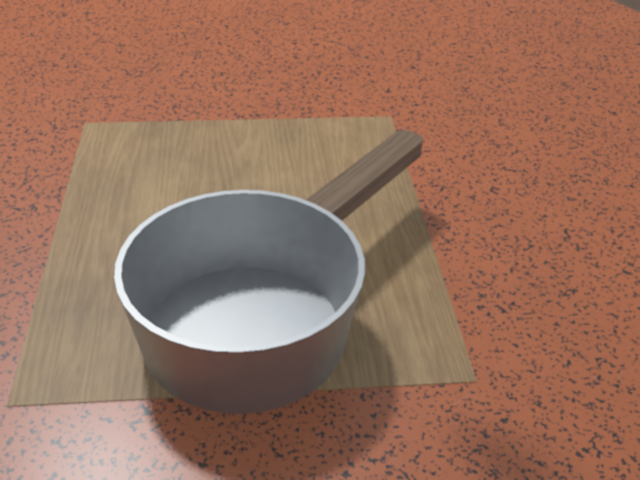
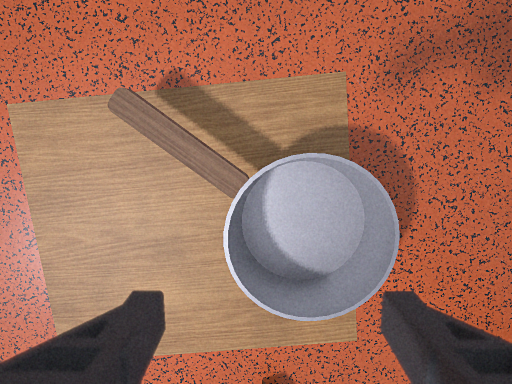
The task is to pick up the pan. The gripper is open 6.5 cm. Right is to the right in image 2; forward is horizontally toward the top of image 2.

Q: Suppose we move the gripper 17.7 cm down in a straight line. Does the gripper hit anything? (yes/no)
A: no
